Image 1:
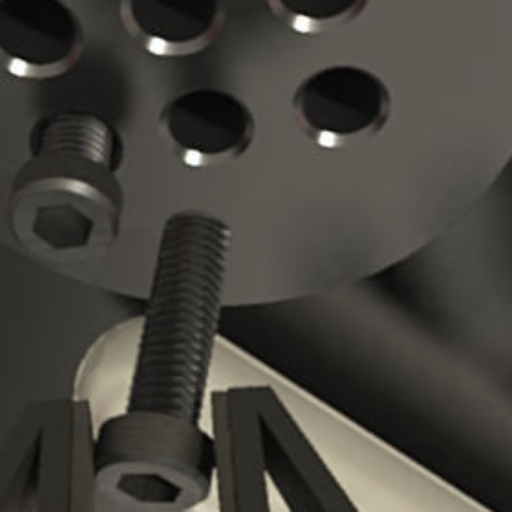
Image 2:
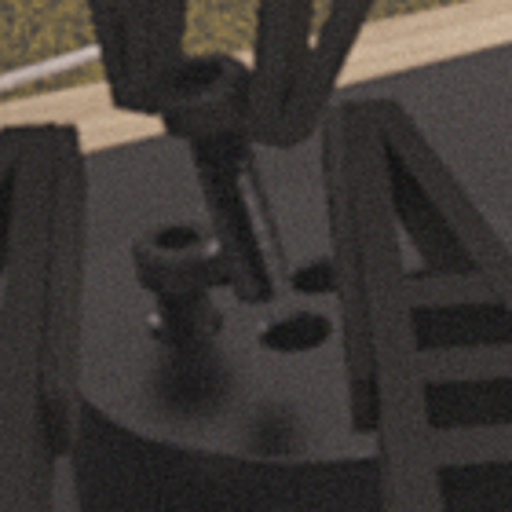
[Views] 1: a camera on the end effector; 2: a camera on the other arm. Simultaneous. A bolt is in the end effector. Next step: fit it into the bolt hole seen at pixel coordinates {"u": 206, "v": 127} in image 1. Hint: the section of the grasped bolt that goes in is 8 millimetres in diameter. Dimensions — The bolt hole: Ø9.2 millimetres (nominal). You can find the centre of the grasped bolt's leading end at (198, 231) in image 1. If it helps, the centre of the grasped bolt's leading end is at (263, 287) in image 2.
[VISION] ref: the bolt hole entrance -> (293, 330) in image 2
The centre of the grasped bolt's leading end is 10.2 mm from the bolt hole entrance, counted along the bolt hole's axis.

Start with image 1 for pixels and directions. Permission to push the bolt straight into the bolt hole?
No. Swing the bolt's tail end 5 deg right and 10 deg to the near side, pivoting on its tip. Move the bolt 7 mm to the near side. Then guide it straight in.
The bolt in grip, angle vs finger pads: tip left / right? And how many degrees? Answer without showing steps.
12 deg right
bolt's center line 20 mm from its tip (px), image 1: (169, 381)
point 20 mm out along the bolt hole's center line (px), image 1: (197, 249)
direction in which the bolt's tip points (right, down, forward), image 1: [0.13, -0.86, 0.49]
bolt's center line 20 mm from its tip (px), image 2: (225, 162)
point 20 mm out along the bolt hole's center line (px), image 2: (283, 200)
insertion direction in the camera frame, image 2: [0.06, 0.90, 0.43]
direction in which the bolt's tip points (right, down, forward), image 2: [0.22, 0.83, 0.51]
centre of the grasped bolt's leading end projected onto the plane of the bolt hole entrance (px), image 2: (269, 354)
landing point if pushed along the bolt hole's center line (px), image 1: (202, 172)
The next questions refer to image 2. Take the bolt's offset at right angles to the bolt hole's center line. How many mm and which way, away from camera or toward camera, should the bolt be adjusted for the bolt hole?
5 mm away from the camera.
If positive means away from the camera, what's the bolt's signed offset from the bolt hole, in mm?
-5 mm
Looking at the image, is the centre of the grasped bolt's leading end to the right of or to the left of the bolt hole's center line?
left
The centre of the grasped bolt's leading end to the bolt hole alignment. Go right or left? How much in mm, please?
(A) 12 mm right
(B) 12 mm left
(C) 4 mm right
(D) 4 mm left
C
